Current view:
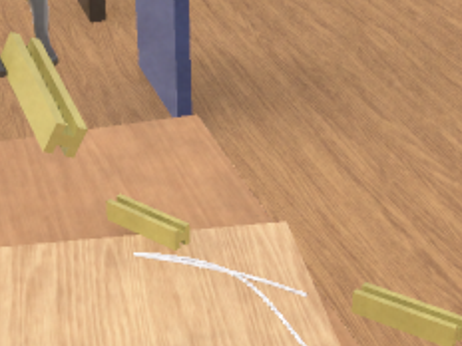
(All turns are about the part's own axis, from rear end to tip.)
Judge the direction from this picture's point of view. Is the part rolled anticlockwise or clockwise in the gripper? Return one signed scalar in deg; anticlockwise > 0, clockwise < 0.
-27.3
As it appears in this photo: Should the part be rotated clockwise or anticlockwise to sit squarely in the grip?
Anticlockwise
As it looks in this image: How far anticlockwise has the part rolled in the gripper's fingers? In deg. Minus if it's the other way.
-27.3
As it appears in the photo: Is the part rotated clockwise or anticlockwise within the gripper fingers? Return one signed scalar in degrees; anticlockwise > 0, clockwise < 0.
-27.3
